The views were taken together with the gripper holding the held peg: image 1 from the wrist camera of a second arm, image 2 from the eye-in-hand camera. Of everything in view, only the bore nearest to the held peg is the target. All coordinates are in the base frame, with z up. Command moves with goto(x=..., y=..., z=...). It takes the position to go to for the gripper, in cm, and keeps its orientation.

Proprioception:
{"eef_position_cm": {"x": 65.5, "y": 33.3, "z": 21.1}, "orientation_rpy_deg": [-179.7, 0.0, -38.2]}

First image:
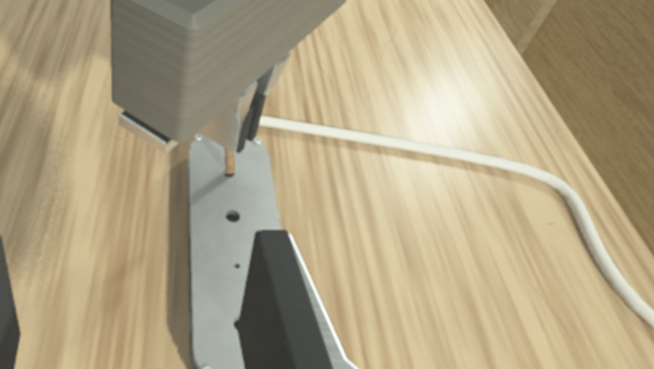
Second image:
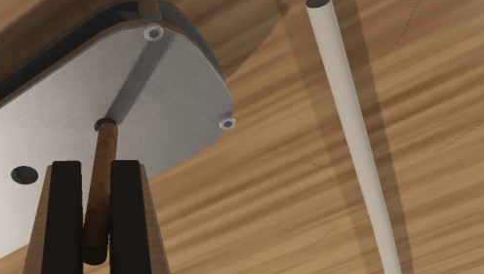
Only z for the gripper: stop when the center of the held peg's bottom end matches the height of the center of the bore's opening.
goto(x=65.5, y=33.3, z=20.9)
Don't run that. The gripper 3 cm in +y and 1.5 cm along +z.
goto(x=65.5, y=36.3, z=22.6)
